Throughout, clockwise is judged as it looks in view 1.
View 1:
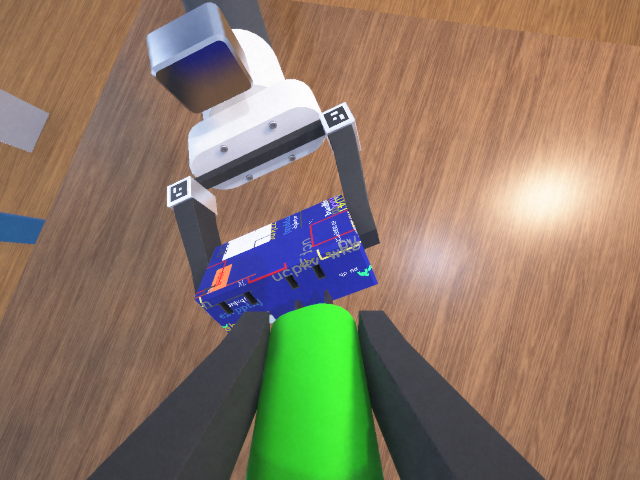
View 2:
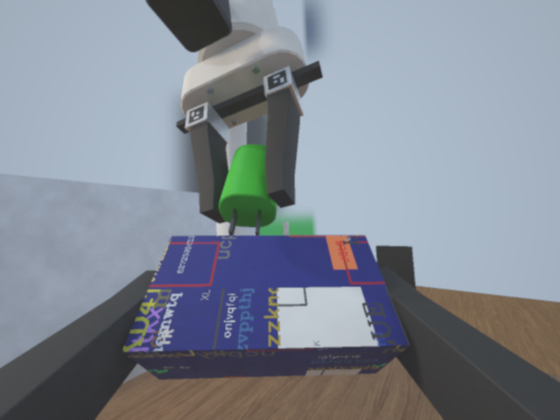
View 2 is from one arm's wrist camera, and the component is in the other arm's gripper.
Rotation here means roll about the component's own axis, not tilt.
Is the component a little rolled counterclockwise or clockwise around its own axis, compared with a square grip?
Counterclockwise

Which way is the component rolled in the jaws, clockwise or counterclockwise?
Counterclockwise

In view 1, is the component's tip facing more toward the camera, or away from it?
Away
